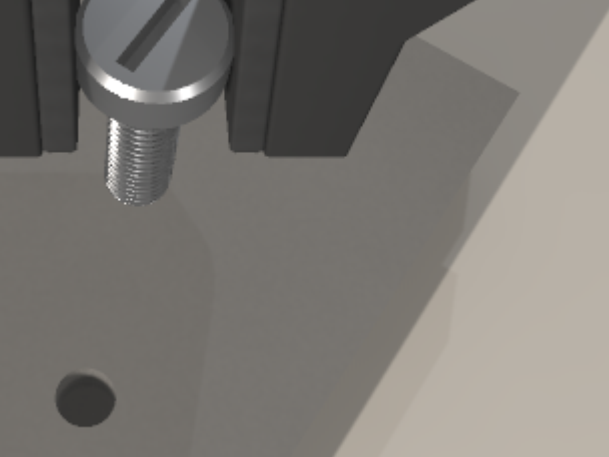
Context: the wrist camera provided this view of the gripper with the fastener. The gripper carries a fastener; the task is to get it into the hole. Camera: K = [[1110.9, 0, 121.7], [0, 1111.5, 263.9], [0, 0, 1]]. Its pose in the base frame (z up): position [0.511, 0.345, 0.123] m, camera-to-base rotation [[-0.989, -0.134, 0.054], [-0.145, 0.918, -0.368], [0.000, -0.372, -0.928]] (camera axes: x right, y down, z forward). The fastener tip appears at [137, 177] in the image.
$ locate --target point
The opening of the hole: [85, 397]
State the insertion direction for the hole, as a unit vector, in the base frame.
[0.00, 0.00, -1.00]

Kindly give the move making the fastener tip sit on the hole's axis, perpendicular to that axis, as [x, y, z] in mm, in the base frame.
[3.4, 9.3, 0.0]

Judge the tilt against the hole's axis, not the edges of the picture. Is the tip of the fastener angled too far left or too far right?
Too far left

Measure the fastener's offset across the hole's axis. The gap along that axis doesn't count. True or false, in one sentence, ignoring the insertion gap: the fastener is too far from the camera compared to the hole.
True, it is too far from the camera.
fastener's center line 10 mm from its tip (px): [145, 110]
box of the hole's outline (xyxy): [55, 368, 115, 427]
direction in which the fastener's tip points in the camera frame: [-0.04, 0.37, 0.93]
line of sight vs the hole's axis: 15°
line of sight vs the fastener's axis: 26°
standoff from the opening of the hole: 30.3 mm
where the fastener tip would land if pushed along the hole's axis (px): [133, 312]
